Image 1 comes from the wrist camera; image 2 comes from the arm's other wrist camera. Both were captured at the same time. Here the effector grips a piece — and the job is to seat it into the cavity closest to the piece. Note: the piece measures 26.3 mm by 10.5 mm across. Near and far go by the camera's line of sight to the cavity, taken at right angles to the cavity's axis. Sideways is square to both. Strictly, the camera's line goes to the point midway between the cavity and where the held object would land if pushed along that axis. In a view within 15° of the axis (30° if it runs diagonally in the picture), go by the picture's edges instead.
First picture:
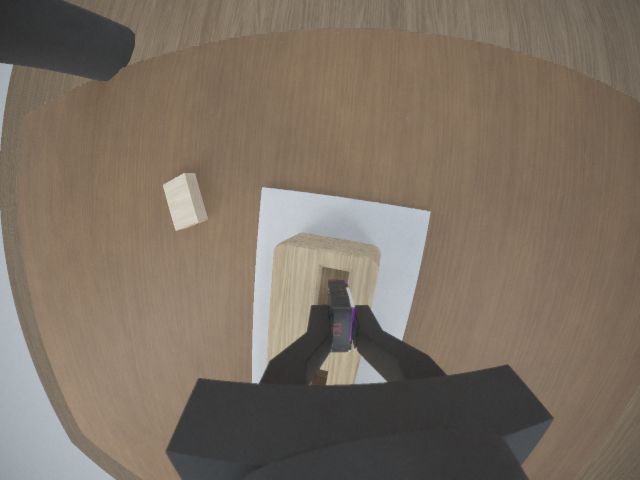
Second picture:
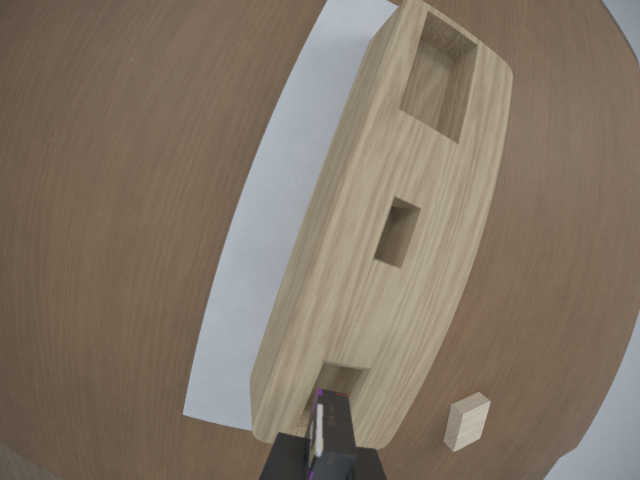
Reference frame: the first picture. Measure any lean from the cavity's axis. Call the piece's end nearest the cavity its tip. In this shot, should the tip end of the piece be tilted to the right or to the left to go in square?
It should be tilted to the right.
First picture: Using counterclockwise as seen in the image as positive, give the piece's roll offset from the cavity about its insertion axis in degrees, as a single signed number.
6
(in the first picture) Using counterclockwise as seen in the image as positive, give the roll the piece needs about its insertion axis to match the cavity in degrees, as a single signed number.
-6
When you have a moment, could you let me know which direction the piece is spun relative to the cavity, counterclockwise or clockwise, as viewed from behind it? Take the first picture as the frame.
Counterclockwise
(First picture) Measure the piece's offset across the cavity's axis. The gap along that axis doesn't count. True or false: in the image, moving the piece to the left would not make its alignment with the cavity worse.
True
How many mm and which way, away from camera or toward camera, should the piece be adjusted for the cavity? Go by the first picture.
2.7 mm away from the camera.
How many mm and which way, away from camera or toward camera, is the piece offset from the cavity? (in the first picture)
2.7 mm toward the camera.
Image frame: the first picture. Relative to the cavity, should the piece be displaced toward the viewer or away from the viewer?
Away from the viewer
